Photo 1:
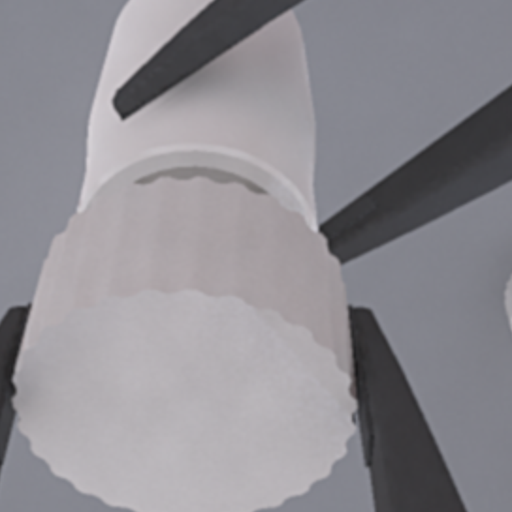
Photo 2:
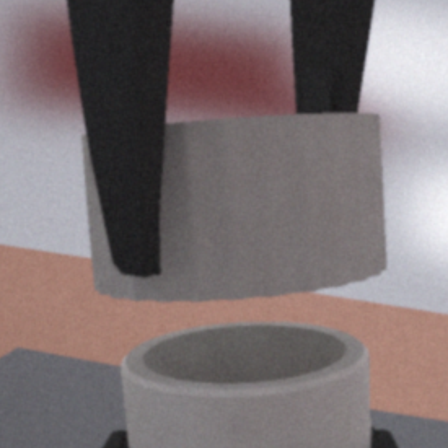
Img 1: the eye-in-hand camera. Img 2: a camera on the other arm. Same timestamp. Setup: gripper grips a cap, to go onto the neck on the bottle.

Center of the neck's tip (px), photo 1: [195, 253]
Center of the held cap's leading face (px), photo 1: [192, 302]
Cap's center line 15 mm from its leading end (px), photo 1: [186, 372]
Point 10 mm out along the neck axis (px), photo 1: [193, 291]
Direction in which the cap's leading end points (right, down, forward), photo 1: [-0.02, -0.54, 0.84]
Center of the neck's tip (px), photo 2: [244, 351]
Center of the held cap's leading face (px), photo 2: [240, 274]
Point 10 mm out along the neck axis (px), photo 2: [241, 291]
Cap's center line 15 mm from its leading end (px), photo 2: [234, 180]
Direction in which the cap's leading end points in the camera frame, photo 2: [0.05, 0.98, 0.20]
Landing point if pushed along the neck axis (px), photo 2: [244, 351]
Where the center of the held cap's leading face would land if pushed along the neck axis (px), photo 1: [195, 253]
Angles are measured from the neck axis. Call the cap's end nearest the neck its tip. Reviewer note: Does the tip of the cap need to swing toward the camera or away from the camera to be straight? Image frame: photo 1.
The tip needs to swing 2.8° away from the camera.
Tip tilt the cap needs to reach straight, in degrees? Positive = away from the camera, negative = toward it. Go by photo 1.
+2.8°
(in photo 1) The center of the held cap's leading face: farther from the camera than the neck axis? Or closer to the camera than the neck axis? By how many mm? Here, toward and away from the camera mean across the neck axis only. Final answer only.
0.0 mm
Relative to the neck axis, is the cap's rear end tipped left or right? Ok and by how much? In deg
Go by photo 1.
1.2° left
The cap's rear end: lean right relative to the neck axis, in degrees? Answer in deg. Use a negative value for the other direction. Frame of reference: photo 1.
-1.2
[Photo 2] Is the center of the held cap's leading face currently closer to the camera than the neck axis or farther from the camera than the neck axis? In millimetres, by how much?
0.0 mm
